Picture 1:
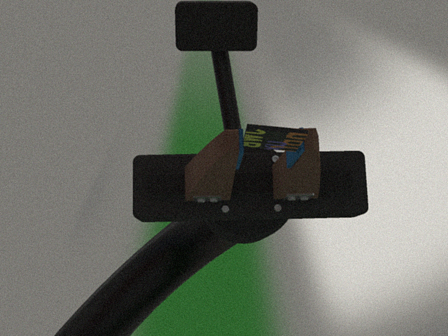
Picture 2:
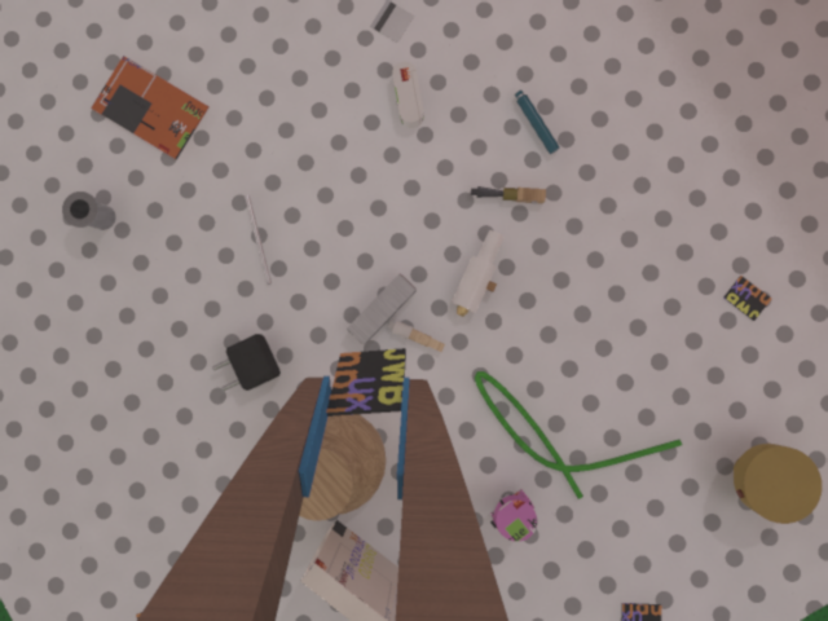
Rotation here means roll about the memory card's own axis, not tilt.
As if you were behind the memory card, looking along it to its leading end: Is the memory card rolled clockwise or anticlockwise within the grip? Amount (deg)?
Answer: Anticlockwise, 7°
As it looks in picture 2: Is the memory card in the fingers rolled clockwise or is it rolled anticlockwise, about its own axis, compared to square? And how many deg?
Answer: Anticlockwise, 7°
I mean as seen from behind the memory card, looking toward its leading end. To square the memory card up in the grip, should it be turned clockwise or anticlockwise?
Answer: Clockwise
